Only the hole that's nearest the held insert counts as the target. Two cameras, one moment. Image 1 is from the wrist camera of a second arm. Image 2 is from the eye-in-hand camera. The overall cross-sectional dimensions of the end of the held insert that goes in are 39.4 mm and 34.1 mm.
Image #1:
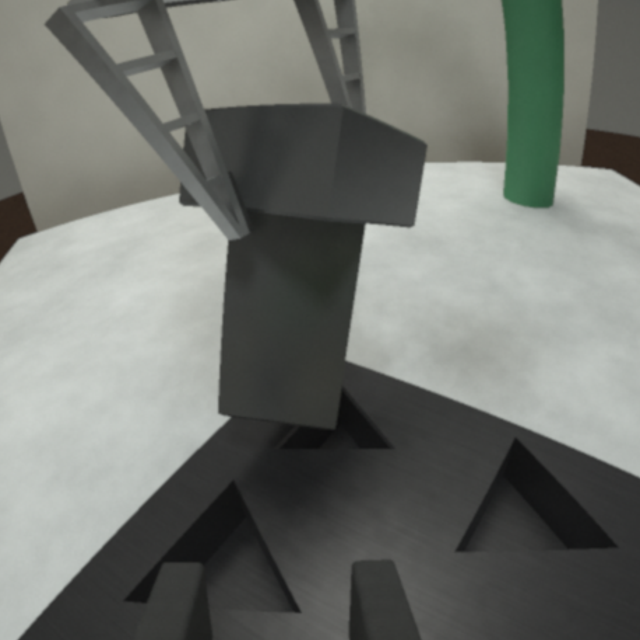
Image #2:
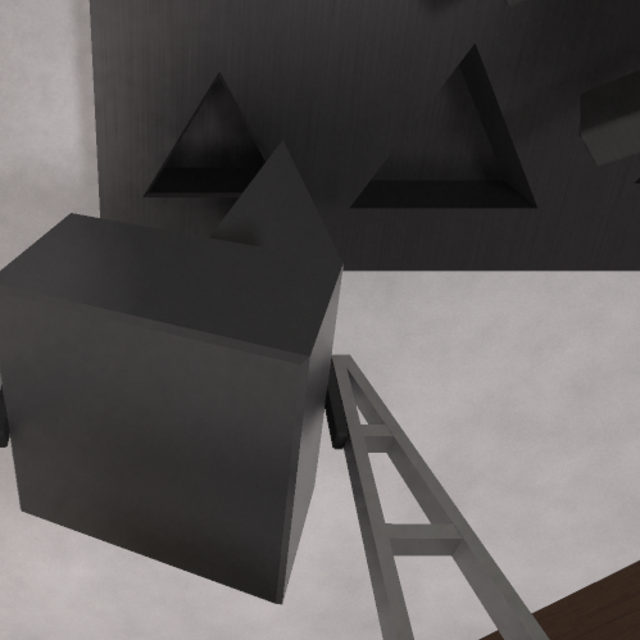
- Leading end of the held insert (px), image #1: [279, 410]
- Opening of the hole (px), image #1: [335, 423]
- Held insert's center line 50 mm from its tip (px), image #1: [294, 267]
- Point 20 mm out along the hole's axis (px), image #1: [332, 383]
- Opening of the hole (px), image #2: [216, 157]
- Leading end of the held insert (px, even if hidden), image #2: [278, 214]
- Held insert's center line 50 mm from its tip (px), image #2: [223, 304]
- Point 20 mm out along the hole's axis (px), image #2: [221, 182]
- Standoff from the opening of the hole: 15.5 mm
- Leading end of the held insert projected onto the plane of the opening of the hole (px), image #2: [270, 193]
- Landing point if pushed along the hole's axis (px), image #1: [285, 441]
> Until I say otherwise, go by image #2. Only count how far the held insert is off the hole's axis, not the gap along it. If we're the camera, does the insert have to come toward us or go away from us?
toward us
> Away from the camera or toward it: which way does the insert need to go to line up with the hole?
toward
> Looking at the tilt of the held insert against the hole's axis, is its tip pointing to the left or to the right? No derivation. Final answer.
Right
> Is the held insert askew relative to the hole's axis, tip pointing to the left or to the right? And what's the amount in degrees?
Right, 21°
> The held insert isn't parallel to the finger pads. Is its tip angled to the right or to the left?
Right
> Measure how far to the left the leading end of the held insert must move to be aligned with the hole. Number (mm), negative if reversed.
12.8
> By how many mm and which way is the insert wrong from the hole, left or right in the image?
12.8 mm right
